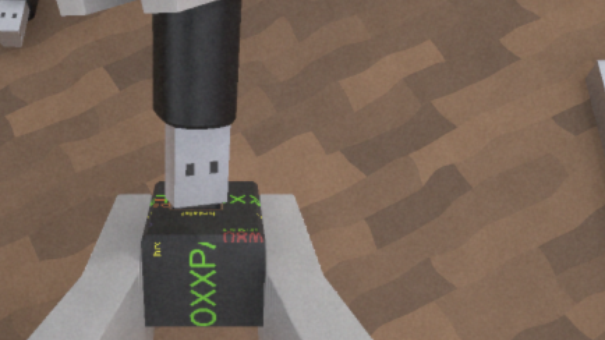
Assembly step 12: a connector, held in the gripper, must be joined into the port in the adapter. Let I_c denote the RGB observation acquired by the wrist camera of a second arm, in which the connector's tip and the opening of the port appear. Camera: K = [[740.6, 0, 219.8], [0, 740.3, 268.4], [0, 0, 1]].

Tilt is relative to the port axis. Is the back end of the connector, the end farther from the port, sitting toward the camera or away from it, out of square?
Toward the camera
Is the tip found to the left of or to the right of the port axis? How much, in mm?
Left, 0.7 mm
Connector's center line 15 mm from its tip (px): (194, 95)
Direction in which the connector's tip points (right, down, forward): [-0.04, 0.89, 0.46]
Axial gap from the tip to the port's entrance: 7.7 mm
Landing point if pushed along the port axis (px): (193, 245)
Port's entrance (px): (196, 201)
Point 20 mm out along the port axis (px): (195, 86)
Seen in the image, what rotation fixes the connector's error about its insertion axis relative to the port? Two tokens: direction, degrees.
clockwise 22
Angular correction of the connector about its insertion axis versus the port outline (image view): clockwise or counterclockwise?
clockwise
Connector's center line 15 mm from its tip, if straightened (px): (190, 94)
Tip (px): (192, 197)
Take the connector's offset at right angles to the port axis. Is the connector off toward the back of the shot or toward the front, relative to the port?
Toward the front
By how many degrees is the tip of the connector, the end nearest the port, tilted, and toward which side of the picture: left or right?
2° to the left
